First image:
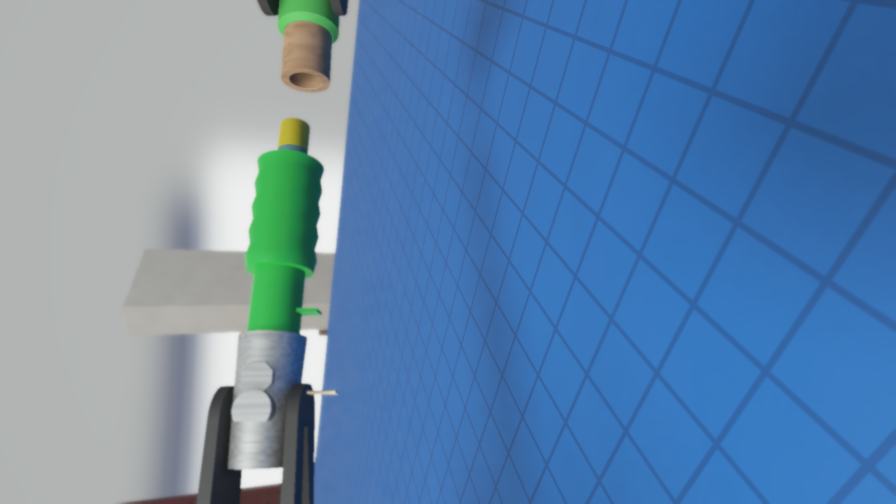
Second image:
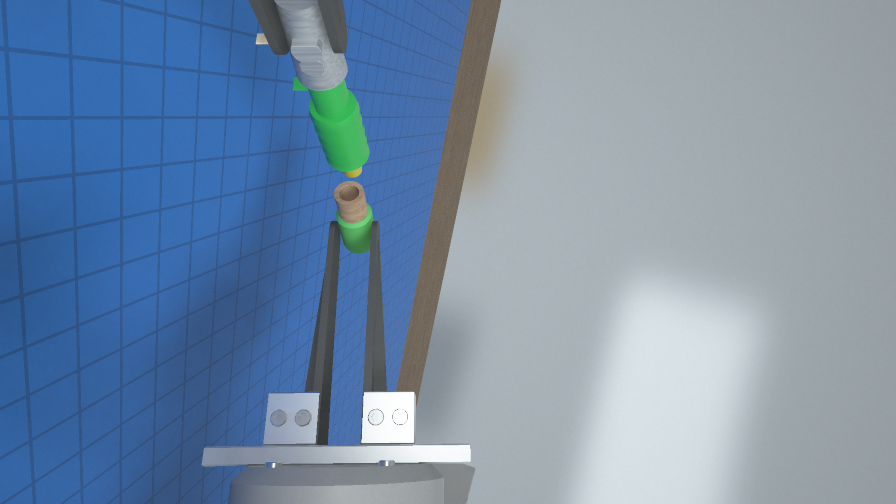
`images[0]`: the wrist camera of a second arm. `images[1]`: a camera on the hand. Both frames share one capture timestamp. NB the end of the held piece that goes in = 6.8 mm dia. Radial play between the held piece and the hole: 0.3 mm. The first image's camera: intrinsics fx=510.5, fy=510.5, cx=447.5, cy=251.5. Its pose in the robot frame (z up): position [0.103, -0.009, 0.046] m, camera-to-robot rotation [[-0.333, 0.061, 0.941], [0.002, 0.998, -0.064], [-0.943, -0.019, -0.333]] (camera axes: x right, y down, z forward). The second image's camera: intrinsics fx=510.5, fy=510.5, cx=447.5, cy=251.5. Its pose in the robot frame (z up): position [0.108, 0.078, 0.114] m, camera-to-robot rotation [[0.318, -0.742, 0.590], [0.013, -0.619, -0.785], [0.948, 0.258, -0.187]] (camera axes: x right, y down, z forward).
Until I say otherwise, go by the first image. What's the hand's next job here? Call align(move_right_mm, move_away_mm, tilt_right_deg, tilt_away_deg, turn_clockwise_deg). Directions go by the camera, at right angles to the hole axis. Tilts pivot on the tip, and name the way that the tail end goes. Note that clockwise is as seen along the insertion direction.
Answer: align(1.7, -3.2, 2, 9, 0)

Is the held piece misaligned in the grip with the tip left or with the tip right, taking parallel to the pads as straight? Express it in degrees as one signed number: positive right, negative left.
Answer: 1

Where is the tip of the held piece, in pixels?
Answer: [295, 125]

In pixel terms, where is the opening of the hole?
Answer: [305, 81]

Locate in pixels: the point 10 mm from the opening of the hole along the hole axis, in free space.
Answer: [303, 121]

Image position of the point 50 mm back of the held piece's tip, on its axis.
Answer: [273, 338]

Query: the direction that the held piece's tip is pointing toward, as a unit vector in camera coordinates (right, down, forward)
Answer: [-0.01, -0.94, 0.33]

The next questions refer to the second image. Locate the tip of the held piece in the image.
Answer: [352, 169]

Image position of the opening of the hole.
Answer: [348, 192]

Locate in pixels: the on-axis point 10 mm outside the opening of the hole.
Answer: [344, 175]

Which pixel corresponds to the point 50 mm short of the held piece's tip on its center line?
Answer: [321, 69]

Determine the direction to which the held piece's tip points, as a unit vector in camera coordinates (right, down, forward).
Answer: [-0.01, 0.38, 0.92]

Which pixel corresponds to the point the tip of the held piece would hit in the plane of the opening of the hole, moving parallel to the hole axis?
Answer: [356, 187]

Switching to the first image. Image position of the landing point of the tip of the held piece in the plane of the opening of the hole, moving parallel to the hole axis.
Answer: [297, 86]

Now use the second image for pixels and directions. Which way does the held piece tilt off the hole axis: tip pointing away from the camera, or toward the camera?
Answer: away

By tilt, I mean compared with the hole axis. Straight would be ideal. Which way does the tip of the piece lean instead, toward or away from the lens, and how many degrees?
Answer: Away from the lens, 8°
